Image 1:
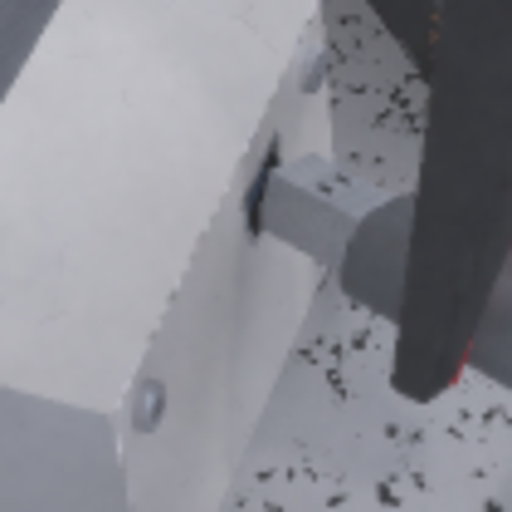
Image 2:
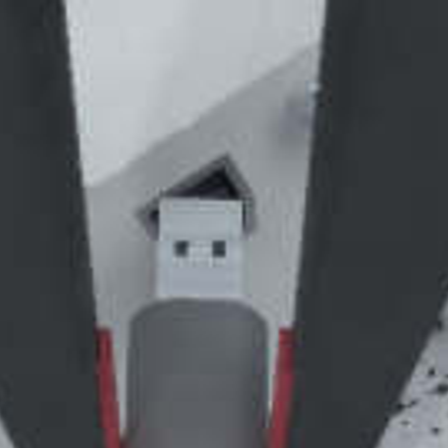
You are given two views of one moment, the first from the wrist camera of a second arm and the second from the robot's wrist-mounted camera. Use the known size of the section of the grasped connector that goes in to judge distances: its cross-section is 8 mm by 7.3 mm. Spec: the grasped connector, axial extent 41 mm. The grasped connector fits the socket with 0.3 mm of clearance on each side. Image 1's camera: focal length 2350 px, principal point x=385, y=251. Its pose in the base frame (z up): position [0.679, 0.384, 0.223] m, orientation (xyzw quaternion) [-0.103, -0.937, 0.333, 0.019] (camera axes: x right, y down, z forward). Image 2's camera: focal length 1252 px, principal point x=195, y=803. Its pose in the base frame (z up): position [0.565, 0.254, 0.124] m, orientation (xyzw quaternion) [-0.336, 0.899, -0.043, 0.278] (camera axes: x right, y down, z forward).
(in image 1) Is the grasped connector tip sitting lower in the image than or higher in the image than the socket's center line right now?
Higher
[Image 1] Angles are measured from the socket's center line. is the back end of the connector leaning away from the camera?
no
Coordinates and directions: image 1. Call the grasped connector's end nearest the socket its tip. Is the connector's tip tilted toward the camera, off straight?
No.
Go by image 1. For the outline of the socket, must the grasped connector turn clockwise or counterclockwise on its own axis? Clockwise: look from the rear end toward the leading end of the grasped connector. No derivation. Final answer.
Counterclockwise
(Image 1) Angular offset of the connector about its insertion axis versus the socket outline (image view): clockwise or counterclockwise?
clockwise
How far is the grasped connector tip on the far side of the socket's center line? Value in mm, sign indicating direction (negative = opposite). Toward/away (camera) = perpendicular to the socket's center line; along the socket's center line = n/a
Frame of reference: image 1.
-1.1
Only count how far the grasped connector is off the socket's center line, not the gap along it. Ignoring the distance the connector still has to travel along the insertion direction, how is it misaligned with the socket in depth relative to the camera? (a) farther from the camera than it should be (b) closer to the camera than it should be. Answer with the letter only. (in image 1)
b
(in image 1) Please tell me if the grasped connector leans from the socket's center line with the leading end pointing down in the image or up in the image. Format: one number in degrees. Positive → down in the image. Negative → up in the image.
-14.0
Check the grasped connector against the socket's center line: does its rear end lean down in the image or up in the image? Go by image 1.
Down
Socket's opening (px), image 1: x=263, y=193
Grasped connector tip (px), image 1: x=281, y=190
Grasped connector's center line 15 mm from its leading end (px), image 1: x=397, y=255
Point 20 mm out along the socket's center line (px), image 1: x=442, y=237
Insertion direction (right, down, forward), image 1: [-0.94, -0.23, 0.23]
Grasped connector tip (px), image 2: x=201, y=224
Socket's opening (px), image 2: x=203, y=216
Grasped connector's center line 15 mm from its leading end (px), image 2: x=197, y=358
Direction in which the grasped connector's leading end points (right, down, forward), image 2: [0.02, -0.97, 0.25]
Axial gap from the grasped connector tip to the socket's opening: 2.2 mm
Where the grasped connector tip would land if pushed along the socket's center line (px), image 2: x=196, y=208
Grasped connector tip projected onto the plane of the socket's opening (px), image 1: x=262, y=185
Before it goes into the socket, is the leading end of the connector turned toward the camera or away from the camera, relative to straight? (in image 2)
toward
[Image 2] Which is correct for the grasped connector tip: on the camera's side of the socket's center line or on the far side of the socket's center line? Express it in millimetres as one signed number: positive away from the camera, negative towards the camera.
-1.3
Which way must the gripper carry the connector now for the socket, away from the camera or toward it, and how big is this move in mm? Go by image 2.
Away from the camera, 1.3 mm.
